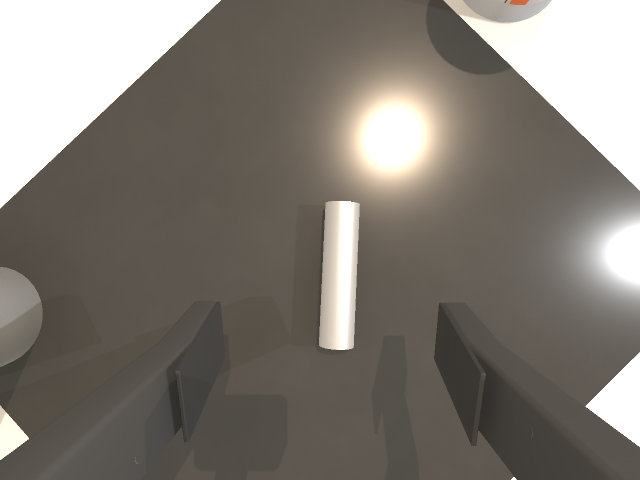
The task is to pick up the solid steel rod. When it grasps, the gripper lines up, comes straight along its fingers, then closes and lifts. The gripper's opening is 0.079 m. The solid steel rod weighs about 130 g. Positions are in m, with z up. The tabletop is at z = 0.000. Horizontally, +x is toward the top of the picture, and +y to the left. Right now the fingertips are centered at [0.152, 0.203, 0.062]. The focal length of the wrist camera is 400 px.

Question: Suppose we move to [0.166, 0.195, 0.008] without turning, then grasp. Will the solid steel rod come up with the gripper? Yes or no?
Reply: Yes

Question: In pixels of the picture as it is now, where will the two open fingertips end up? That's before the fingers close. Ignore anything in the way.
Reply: [268, 284] and [424, 285]

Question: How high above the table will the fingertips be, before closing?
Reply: 0.008 m

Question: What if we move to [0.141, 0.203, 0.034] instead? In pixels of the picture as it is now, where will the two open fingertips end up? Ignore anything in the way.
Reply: [239, 345] and [419, 346]

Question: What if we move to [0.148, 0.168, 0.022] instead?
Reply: [320, 325] and [490, 326]

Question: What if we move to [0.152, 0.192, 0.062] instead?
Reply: [253, 329] and [466, 331]

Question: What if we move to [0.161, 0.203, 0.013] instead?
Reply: [249, 295] and [409, 296]

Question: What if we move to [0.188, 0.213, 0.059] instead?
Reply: [200, 235] and [406, 235]

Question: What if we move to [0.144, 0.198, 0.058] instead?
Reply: [239, 350] and [448, 352]

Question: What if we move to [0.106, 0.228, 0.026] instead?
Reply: [189, 417] and [362, 420]
